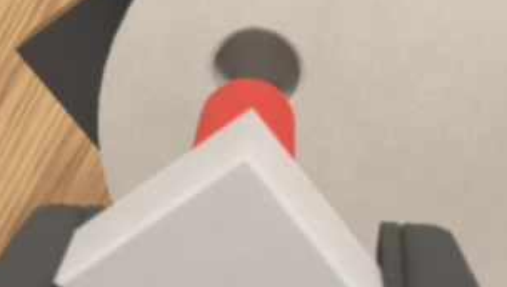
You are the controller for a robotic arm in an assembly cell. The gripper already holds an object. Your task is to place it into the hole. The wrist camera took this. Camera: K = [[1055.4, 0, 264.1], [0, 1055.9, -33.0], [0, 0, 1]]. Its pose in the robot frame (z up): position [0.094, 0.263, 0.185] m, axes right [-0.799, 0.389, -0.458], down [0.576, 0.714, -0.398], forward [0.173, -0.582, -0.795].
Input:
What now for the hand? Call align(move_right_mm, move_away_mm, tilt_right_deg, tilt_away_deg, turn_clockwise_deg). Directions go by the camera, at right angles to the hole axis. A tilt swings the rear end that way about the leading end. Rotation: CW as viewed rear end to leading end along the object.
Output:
align(0.2, 0.1, 0, 0, 0)

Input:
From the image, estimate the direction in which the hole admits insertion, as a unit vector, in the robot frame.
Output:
[0.00, -0.72, -0.69]

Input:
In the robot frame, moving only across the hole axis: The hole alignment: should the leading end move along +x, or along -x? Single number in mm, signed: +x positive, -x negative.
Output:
-0.1

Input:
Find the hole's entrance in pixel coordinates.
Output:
(255, 74)

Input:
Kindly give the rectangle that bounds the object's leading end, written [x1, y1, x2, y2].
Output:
[206, 82, 289, 160]

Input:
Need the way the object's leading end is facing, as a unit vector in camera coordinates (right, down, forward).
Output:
[0.03, -0.24, 0.97]

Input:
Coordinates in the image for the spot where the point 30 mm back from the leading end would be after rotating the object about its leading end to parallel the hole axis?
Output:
(231, 243)

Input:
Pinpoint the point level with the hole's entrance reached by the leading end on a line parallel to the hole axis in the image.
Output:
(254, 73)
